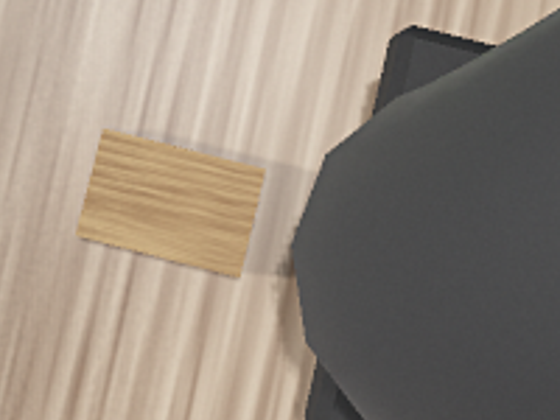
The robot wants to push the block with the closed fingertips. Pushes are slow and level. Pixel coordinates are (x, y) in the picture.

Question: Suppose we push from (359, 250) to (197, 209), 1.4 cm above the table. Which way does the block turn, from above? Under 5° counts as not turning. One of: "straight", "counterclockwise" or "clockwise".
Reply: straight
